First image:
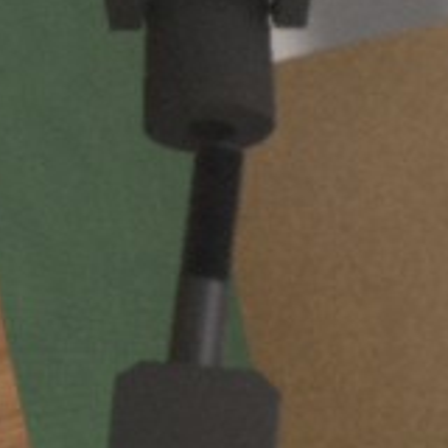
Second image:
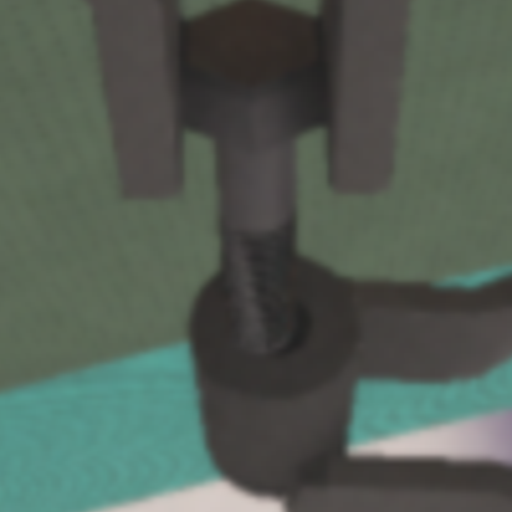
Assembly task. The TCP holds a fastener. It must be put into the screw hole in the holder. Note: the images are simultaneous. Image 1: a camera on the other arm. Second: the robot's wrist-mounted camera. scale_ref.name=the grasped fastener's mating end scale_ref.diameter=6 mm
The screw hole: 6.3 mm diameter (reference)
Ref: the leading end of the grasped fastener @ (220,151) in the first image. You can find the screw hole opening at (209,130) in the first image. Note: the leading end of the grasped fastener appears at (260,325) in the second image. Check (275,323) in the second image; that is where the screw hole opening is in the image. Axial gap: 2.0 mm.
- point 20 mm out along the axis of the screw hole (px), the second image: (274,193)
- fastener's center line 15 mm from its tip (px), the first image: (204,278)

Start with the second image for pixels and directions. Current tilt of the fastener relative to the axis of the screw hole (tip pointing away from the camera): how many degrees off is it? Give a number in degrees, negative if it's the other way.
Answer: -8

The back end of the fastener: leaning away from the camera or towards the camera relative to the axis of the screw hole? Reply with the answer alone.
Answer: away
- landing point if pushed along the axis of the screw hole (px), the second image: (260,336)

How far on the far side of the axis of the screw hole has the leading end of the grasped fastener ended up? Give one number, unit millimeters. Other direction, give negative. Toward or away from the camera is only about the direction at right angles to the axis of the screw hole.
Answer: -1.3
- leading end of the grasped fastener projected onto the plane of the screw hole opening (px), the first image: (220,135)
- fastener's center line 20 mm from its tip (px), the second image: (255,163)
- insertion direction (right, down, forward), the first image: [-0.01, -0.98, 0.20]
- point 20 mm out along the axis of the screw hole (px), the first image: (211,304)

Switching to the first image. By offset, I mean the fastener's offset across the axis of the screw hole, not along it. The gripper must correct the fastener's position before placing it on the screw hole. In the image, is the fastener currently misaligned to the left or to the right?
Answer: To the right

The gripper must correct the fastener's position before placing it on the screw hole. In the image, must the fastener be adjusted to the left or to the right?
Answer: To the left
